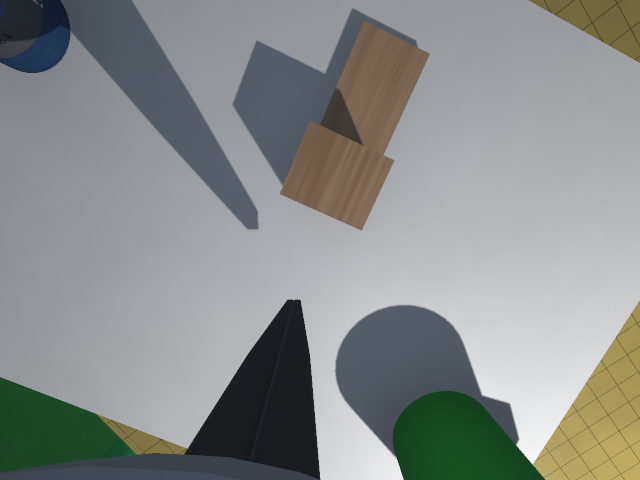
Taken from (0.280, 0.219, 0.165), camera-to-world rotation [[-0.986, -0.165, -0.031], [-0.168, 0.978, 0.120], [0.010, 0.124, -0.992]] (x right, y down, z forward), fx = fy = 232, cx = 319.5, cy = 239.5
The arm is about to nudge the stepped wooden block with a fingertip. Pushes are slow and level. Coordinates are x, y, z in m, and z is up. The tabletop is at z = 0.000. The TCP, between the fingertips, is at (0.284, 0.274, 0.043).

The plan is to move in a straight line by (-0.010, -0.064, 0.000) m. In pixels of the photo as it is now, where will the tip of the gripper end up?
(333, 195)

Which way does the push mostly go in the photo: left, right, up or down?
up

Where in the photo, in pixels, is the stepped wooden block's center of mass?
(344, 157)

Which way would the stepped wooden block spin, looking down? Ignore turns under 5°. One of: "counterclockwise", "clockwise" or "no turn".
no turn

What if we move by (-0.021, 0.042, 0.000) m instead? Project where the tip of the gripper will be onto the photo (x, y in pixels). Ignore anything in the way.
(319, 384)

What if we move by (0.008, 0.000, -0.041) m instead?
(288, 283)

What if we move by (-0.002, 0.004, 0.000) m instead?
(297, 315)
